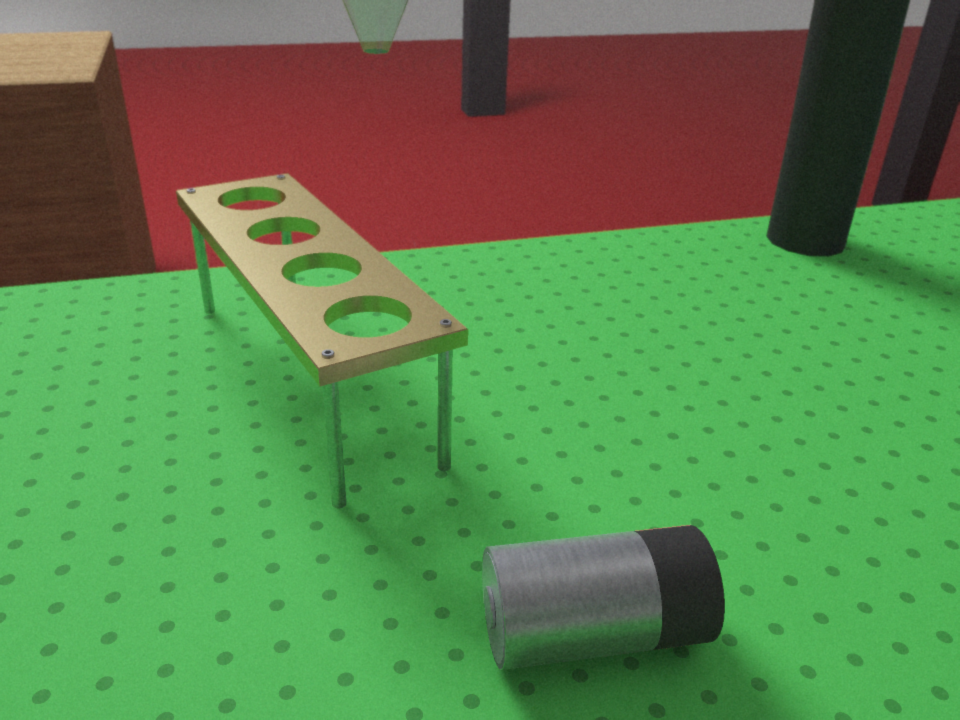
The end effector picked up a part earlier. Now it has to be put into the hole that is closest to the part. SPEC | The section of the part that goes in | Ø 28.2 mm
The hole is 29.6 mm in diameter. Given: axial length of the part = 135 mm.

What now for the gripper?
Shift the part 5.6 mm left and 2.9 mm closer to the camera. Then guide it straight in.
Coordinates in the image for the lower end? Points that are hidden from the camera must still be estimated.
(376, 51)
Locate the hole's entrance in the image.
(367, 315)
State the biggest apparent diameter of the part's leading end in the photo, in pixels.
25 px
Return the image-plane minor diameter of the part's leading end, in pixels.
5 px
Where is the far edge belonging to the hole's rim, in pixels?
(367, 295)
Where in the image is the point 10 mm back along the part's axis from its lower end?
(375, 13)
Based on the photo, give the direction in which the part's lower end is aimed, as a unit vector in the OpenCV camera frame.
[-0.04, 0.85, 0.52]
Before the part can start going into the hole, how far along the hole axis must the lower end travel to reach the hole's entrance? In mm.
84.4 mm
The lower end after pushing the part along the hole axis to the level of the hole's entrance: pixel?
(384, 311)
